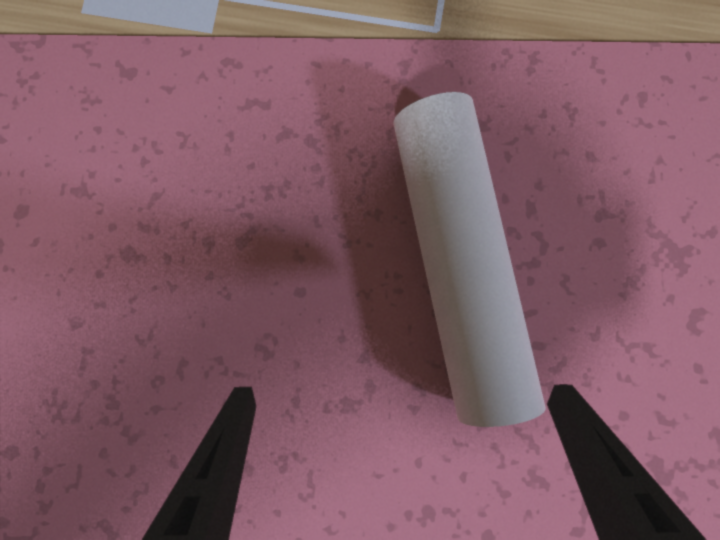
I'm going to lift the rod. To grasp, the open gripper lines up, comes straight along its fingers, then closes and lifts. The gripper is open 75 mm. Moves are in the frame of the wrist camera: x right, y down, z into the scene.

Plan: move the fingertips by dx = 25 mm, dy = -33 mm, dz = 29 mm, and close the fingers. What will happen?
It's held firmly, and lifts cleanly.

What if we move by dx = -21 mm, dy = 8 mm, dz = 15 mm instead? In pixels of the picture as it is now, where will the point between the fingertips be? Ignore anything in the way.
(323, 405)

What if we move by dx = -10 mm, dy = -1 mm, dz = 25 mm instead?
(363, 368)

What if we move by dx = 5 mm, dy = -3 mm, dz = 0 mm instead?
(420, 383)

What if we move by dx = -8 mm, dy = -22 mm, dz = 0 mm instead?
(371, 310)

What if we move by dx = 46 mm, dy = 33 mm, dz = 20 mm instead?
(549, 485)

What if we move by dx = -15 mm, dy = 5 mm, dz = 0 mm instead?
(343, 414)

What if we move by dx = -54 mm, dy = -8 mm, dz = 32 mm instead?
(230, 342)
